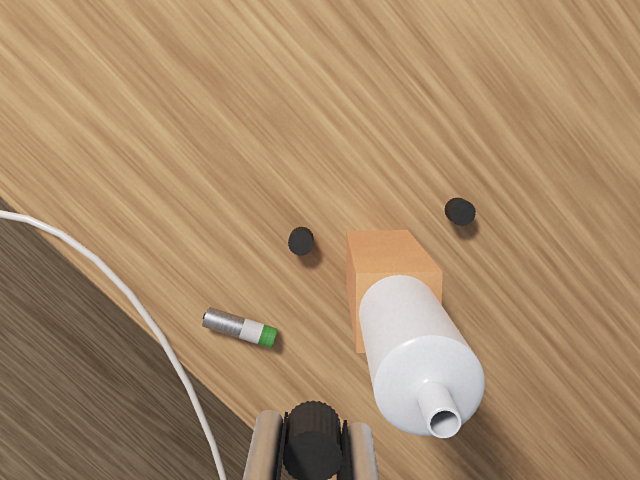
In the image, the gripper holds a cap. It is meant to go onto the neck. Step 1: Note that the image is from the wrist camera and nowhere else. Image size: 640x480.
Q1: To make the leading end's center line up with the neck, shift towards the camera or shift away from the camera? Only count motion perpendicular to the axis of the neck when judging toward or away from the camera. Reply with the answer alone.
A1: Away
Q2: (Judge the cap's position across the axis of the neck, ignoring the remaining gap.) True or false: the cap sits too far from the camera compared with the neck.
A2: False
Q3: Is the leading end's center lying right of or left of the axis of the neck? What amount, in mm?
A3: 39.3 mm left
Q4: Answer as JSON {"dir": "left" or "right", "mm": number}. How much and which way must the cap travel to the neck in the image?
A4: {"dir": "right", "mm": 39.3}
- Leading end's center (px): (313, 425)
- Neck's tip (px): (444, 423)
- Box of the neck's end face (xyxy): [427, 407, 461, 438]
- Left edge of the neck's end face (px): (427, 426)
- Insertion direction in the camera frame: [0.00, -0.23, 0.97]
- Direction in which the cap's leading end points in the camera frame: [-0.01, -0.22, 0.97]
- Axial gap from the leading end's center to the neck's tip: 2.2 mm
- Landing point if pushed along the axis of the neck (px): (313, 420)
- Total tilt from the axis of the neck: 1°
